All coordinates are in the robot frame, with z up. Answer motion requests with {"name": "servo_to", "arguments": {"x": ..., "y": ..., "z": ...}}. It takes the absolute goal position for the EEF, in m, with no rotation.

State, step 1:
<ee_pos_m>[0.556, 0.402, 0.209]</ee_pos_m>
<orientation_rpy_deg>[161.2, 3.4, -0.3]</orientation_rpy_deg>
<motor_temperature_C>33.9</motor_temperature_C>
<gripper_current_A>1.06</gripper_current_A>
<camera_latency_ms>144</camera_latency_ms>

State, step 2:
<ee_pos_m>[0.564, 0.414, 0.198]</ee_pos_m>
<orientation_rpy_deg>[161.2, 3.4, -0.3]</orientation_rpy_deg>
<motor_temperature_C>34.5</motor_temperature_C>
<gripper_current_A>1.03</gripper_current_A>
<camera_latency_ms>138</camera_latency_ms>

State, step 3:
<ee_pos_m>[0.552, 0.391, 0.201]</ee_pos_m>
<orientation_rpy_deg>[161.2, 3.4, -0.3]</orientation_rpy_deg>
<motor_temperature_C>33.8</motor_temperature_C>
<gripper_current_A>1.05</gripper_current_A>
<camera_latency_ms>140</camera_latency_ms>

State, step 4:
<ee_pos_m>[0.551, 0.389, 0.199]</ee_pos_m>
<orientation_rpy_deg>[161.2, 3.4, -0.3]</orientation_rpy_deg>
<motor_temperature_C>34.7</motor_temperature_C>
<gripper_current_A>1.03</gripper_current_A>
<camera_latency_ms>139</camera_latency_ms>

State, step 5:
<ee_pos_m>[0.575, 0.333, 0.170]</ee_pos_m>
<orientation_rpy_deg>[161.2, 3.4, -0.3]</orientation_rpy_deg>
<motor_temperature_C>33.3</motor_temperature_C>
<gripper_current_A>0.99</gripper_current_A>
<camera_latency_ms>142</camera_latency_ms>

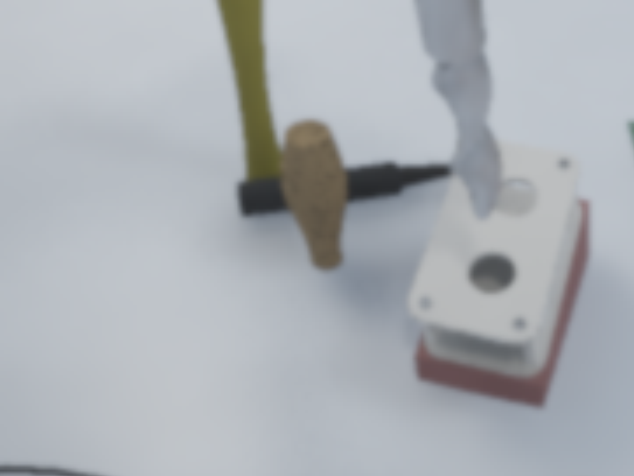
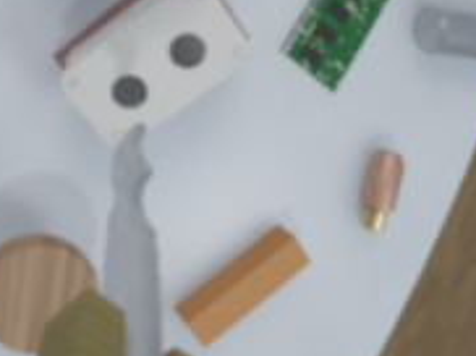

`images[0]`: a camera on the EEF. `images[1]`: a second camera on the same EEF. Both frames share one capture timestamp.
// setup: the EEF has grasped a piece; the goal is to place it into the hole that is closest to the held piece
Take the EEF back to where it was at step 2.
{"name": "servo_to", "arguments": {"x": 0.564, "y": 0.414, "z": 0.198}}
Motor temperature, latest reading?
33.3 C
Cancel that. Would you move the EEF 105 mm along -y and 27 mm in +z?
{"name": "servo_to", "arguments": {"x": 0.575, "y": 0.228, "z": 0.197}}
